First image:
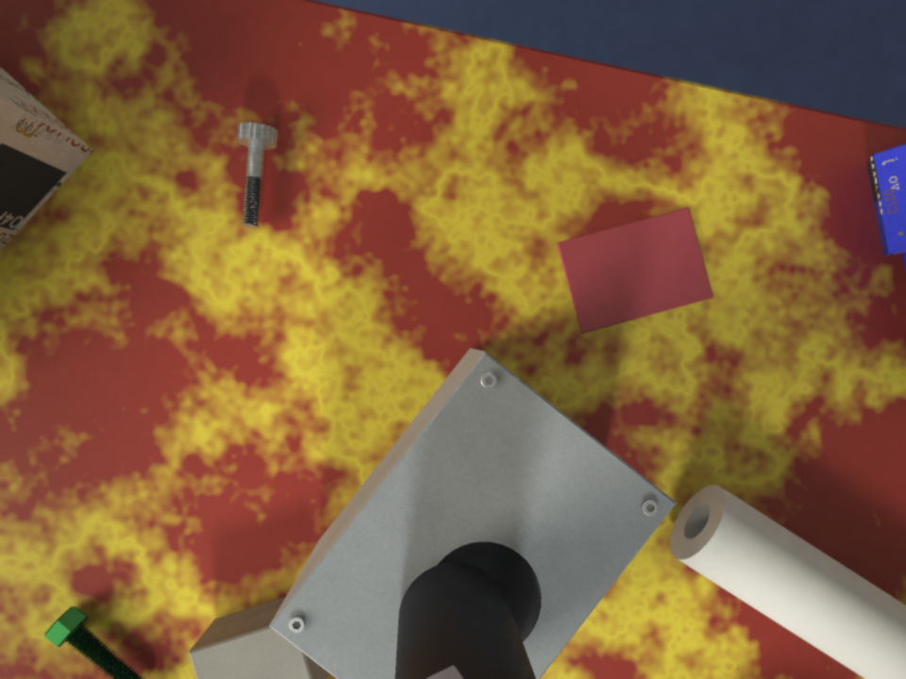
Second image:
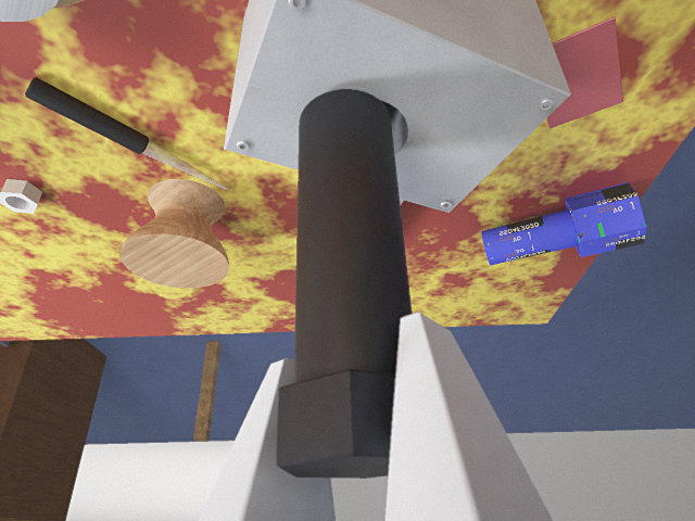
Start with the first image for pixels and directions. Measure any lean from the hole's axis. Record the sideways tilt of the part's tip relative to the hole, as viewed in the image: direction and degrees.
Left, 2°
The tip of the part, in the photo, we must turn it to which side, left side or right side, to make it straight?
right
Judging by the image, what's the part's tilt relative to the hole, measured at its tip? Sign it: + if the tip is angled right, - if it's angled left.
-2°
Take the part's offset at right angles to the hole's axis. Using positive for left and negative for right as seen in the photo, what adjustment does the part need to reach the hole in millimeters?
-8 mm
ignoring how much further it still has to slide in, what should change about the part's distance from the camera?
make it closer
